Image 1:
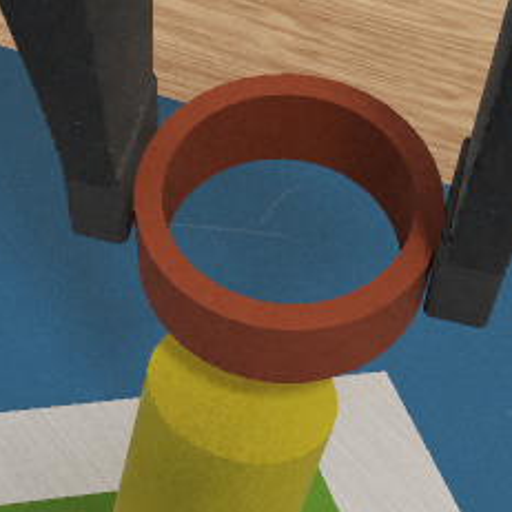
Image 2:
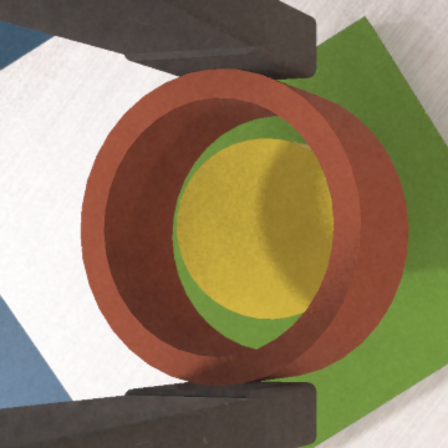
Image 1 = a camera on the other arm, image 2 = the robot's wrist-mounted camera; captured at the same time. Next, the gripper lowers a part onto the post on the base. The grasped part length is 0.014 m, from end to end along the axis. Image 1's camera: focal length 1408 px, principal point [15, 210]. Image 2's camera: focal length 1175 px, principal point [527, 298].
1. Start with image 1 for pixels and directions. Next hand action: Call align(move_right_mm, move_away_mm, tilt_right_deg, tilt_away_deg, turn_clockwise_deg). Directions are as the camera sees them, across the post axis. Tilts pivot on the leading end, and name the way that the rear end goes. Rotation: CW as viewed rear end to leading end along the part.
align(0.3, -4.7, 6, 19, 0)
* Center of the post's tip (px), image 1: [242, 386]
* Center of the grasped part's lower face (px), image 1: [280, 255]
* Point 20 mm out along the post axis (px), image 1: [275, 282]
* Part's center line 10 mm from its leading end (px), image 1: [285, 213]
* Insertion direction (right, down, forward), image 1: [-0.10, 0.74, 0.67]
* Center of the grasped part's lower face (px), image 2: [275, 233]
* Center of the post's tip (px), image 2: [267, 229]
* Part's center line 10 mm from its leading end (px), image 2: [234, 229]
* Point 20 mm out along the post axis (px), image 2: [239, 236]
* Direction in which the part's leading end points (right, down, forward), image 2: [0.28, 0.00, 0.96]
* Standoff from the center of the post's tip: 20.5 mm
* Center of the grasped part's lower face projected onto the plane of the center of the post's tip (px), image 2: [300, 227]
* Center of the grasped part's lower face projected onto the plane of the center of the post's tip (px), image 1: [247, 362]
